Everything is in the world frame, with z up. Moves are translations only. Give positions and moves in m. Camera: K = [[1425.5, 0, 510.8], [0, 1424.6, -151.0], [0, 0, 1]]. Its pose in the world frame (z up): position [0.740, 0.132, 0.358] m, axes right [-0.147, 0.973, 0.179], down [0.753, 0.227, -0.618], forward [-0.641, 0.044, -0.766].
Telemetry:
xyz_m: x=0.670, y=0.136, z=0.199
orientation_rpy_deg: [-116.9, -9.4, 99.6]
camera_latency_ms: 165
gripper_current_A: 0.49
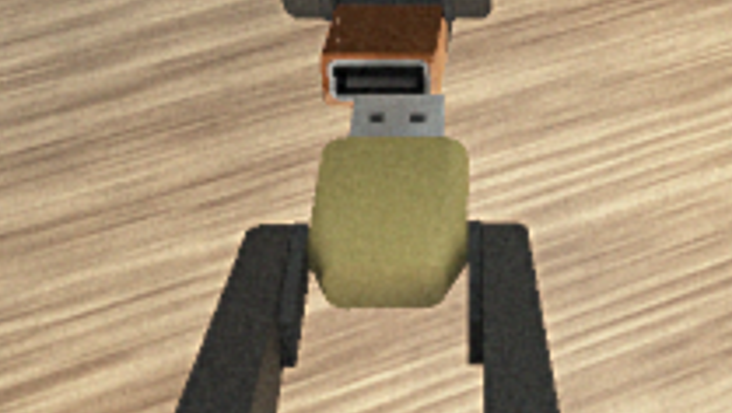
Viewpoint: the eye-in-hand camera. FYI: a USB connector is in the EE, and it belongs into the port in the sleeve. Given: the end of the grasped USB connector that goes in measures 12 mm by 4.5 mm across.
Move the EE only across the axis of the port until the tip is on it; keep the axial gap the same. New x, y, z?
x=0.670, y=0.132, z=0.198
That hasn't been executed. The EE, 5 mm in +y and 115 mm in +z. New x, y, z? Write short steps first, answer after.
Now at x=0.670, y=0.136, z=0.199
Move by x=0.000, y=0.005, z=0.115
x: 0.670 + 0.000 = 0.670
y: 0.136 + 0.005 = 0.141
z: 0.199 + 0.115 = 0.314
=> x=0.670, y=0.141, z=0.314
